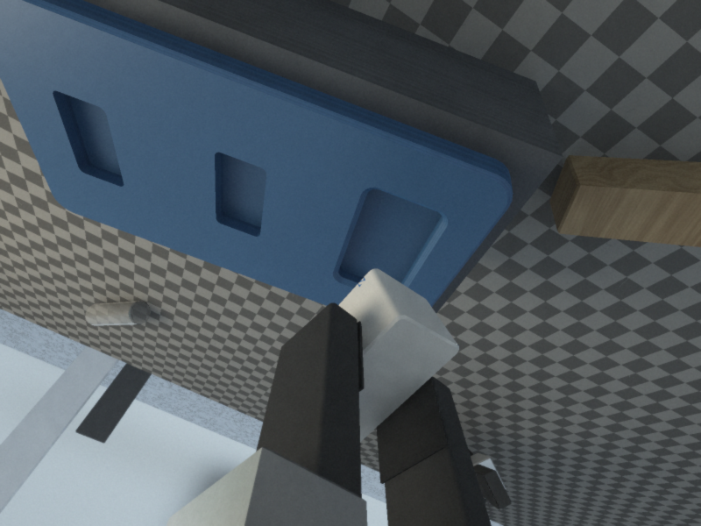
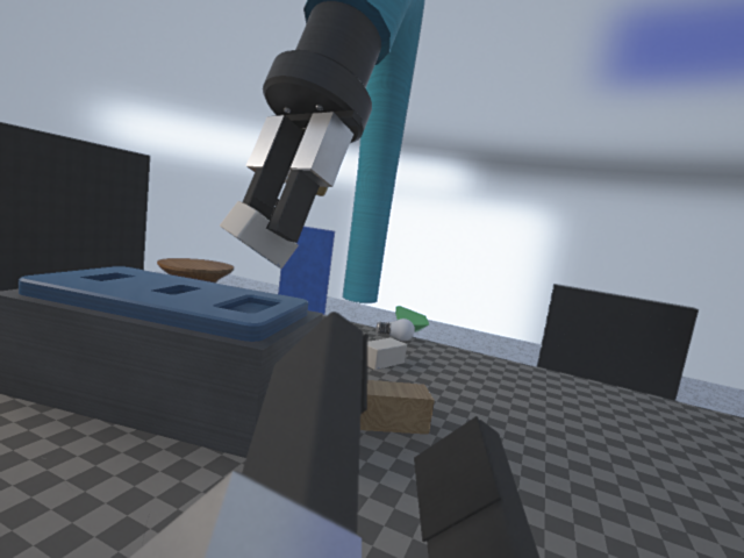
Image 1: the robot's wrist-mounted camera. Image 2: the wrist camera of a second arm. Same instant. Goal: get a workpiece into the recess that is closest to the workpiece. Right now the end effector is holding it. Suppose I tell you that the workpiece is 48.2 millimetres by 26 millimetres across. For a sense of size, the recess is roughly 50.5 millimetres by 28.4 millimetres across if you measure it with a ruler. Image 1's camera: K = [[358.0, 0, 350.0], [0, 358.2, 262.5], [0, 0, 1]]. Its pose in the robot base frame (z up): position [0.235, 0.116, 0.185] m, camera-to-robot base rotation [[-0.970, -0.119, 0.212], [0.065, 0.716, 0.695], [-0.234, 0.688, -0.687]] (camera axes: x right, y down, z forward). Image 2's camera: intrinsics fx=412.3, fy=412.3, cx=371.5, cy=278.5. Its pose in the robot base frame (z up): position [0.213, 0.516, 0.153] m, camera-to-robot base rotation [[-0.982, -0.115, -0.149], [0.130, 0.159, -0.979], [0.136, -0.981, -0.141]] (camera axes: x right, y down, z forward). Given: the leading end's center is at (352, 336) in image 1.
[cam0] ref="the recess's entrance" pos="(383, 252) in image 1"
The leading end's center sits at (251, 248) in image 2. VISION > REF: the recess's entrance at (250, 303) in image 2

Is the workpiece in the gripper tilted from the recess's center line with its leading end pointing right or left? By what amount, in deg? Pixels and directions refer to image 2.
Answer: Left, 30°

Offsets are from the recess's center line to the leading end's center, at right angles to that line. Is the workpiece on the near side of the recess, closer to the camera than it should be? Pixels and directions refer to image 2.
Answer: Yes

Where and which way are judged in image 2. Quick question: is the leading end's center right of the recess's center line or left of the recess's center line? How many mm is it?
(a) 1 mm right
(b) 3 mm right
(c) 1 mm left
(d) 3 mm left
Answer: d

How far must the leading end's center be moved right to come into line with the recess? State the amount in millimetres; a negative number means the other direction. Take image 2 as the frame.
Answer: +3

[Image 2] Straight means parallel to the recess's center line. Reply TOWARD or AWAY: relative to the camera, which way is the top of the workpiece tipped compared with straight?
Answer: AWAY

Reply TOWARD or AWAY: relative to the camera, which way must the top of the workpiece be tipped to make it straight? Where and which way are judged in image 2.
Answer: TOWARD

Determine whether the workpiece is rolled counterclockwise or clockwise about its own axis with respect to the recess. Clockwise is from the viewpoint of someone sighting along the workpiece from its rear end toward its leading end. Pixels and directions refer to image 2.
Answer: Clockwise
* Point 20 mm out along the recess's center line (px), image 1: (374, 289)
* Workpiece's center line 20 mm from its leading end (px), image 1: (371, 385)
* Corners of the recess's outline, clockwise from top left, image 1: (369, 189), (445, 218), (394, 300), (335, 278)
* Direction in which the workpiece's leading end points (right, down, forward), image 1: [-0.25, -0.53, 0.81]
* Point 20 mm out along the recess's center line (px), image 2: (253, 276)
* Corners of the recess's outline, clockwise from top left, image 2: (213, 305), (250, 294), (283, 300), (252, 313)
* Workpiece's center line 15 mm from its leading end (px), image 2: (263, 231)
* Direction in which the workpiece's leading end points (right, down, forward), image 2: [-0.57, 0.82, -0.12]
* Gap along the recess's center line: 40 mm
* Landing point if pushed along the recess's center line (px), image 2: (246, 303)
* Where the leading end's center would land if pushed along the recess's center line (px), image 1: (375, 253)
